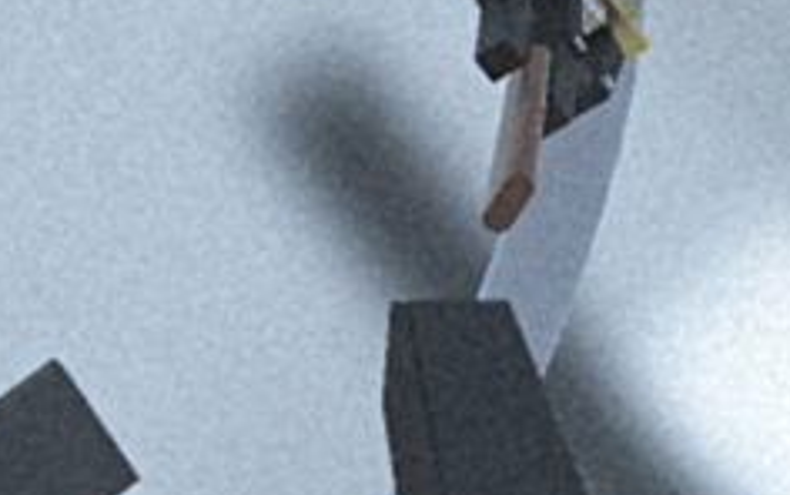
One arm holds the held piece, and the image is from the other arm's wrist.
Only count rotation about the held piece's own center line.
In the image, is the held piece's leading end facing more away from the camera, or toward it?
toward
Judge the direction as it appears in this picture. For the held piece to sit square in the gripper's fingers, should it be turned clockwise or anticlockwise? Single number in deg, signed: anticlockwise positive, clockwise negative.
-26
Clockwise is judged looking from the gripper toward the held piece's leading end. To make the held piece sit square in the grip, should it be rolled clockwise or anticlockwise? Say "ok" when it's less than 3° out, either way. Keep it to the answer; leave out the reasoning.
anticlockwise
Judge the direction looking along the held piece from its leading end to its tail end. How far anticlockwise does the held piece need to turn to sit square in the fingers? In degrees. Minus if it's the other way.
-26
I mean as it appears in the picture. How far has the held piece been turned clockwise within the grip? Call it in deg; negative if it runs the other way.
-26
